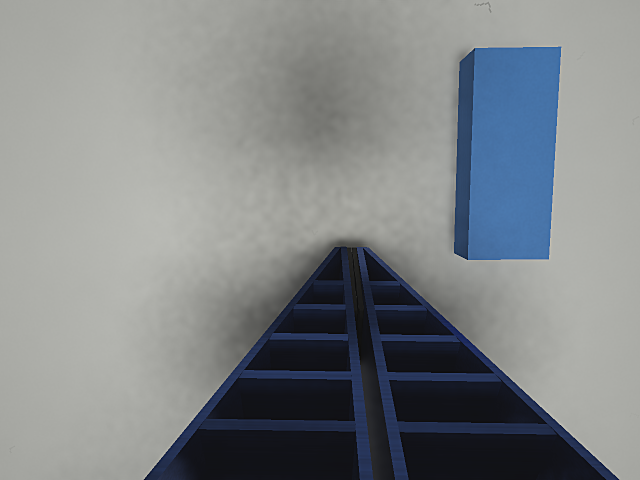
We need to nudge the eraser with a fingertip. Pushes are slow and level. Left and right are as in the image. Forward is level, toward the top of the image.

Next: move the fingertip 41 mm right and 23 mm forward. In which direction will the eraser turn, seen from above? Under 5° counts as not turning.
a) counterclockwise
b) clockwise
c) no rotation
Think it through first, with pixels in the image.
The push goes from (350, 272) to (505, 186).
In the image, it goes mostly right.
The center of mass is at (503, 158).
The push's line passes below the center of mass.
Pushing right, below the center of mass, turns it counterclockwise.
Answer: a
